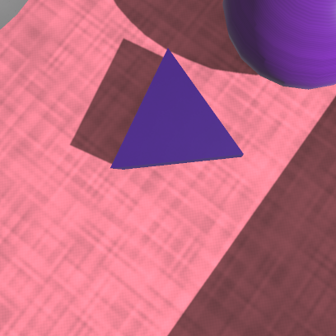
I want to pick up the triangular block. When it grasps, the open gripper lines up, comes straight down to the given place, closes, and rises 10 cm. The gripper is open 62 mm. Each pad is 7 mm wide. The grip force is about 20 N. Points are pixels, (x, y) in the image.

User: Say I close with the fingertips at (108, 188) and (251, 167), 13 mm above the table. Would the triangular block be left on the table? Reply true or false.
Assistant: true
